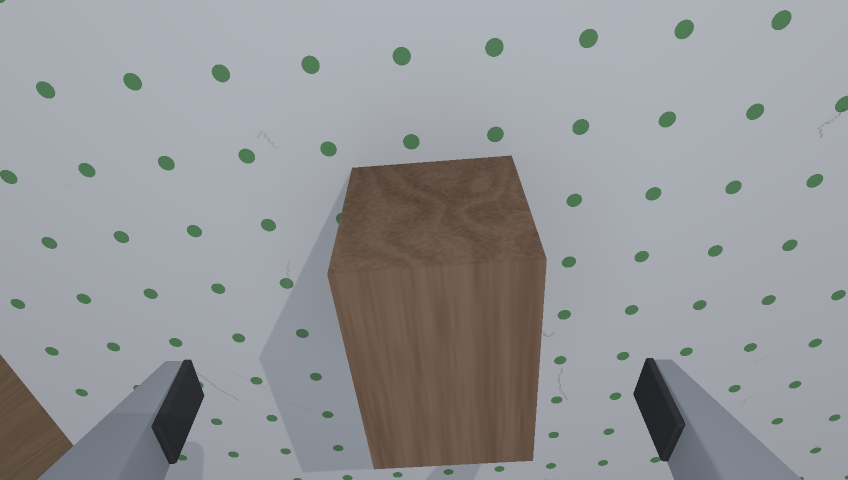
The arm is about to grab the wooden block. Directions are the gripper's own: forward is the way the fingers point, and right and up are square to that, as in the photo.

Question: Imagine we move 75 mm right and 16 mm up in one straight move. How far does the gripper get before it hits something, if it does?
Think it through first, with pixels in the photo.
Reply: Path of the gripper's tip: (419, 376) to (743, 329)
Height above the table: 38 mm to 38 mm
After 40 mm, a finger hits the wooden block at (348, 358).
Answer: About 40 mm

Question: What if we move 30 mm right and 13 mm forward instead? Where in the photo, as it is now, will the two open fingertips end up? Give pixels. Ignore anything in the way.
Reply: (327, 337) and (730, 336)

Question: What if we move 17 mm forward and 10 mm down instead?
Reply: (228, 355) and (609, 354)

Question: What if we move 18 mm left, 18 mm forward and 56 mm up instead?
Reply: (80, 134) and (591, 134)

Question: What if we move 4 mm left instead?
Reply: (184, 377) and (624, 375)

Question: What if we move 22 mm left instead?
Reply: (107, 377) and (548, 375)

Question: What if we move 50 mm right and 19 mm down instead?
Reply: (401, 424) and (803, 422)

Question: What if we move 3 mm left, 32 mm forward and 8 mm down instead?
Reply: (230, 313) and (584, 312)
